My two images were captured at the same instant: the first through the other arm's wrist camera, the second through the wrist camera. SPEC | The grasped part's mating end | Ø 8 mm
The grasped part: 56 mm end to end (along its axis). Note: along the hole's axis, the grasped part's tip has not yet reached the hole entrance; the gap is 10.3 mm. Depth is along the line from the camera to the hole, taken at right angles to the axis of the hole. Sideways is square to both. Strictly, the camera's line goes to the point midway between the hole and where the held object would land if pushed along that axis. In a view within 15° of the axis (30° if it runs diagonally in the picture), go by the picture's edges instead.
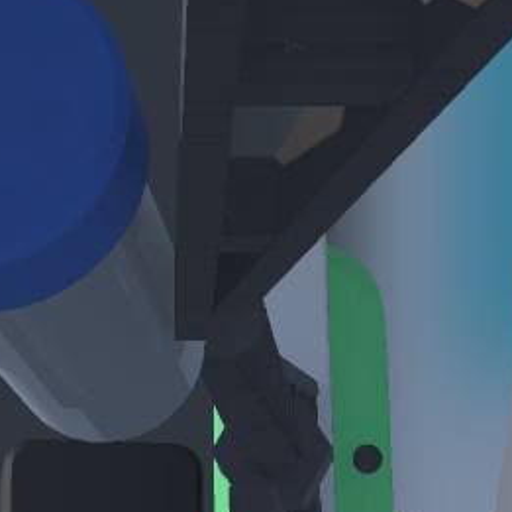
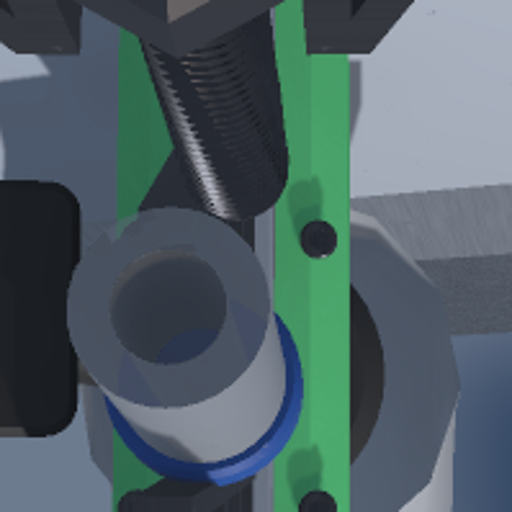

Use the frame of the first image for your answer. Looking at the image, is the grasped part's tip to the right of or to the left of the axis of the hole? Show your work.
Tip at [221, 313], hole at [107, 346]
Gap along the axis ≈ 10.3 mm
Pushed straight in, it lands at [206, 272]
Its miss has a component of 121.7 px to the right
Scale that way ≈ 12.25 px/mm
Offset = 121.7 / 12.25 = 9.9 mm
=> right

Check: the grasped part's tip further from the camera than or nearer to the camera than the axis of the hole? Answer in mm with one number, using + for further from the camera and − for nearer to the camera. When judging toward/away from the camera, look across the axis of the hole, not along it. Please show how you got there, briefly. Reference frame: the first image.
Tip at [221, 313], hole at [107, 346]
Gap along the axis ≈ 10.3 mm
Pushed straight in, it lands at [206, 272]
Its miss has a component of 22.8 px further from the camera
Scale that way ≈ 11.46 px/mm
Offset = 22.8 / 11.46 = 2.0 mm
=> 2.0

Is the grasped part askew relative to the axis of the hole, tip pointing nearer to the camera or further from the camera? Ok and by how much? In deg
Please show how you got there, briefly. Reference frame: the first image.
Tip at [221, 313]
50 mm back along its center line: [271, 450]
If it were straight, that would be at [271, 450]
The difference has a component of 0.0 px nearer to the camera
At about 8.18 px/mm, that's 0.0 / 8.18 = 0.0 mm
Its back end leans asin(0.0 / 50) = 0° that way
=> 0 degrees

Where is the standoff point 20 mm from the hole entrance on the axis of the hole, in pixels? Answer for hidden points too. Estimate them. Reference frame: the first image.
[147, 411]

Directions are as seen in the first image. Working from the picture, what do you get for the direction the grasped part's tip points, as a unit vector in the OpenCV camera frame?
[-0.16, -0.27, -0.95]

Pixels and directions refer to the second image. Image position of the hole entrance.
[168, 306]

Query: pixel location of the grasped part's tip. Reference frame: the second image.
[237, 171]

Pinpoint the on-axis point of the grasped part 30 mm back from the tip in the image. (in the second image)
[208, 44]

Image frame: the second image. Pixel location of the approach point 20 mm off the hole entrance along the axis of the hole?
[141, 250]

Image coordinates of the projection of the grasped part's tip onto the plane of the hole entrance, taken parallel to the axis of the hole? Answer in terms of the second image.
[244, 204]

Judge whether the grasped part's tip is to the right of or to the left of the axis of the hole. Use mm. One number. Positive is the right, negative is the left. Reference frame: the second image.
6.0

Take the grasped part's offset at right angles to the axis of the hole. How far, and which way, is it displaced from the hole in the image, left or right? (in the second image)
6.0 mm right
